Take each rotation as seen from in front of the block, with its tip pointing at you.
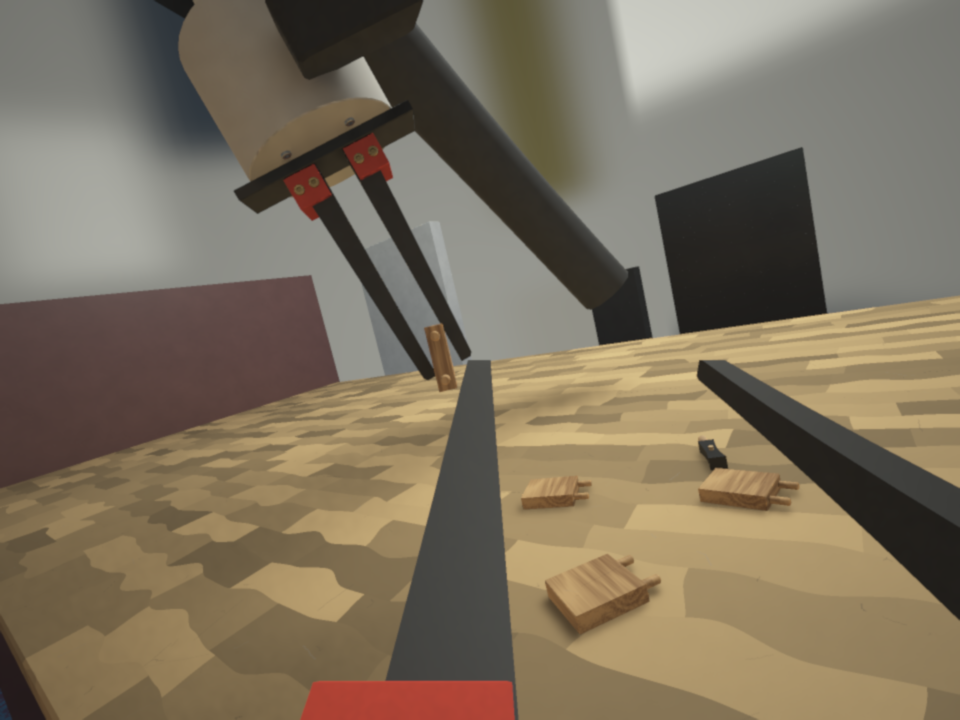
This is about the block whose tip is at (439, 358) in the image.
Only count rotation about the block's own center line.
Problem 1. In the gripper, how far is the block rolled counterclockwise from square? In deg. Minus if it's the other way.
-16
